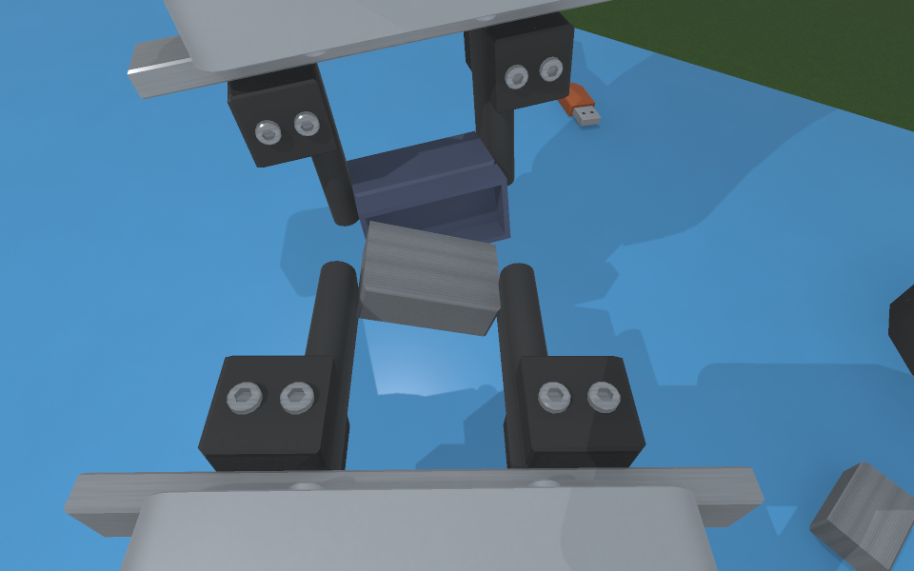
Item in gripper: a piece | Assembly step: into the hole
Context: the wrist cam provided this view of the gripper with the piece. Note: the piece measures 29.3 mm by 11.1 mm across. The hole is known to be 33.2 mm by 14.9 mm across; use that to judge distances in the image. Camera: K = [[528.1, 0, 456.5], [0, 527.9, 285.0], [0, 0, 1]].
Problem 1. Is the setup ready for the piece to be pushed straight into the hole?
Not yet. Swing the piece's rear end 15° to the right and 6° toward the viewer, pivoting on its leading end. Roll it 22° anticlockwise, as seen from its rear end. Move the piece 4.0 mm to the right. Then push it straight in.
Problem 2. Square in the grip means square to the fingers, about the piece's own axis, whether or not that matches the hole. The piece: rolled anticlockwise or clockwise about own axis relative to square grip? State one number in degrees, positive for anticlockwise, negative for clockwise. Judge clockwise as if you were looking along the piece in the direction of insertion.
-14
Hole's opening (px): (439, 227)
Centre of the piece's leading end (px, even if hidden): (428, 246)
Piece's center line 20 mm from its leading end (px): (428, 314)
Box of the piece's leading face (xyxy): [367, 221, 490, 269]
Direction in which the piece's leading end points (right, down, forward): [-0.03, -0.76, 0.65]
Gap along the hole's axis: 6.5 mm
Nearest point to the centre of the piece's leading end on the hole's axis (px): (445, 242)
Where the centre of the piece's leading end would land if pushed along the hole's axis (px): (423, 231)
